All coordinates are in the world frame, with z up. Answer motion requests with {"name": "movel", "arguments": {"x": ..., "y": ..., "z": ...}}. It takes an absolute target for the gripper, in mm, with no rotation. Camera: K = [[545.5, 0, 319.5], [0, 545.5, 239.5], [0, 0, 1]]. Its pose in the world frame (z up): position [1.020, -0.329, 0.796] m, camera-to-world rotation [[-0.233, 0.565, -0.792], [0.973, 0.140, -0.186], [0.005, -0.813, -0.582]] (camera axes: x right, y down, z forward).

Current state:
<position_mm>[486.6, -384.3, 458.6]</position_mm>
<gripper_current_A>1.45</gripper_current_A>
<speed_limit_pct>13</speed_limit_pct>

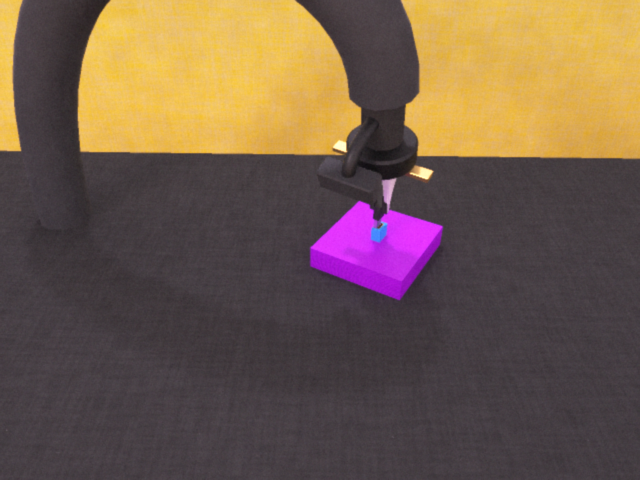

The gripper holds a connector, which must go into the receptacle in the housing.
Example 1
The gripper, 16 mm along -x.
{"name": "movel", "arguments": {"x": 470.6, "y": -384.3, "z": 458.6}}
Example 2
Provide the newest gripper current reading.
1.45 A
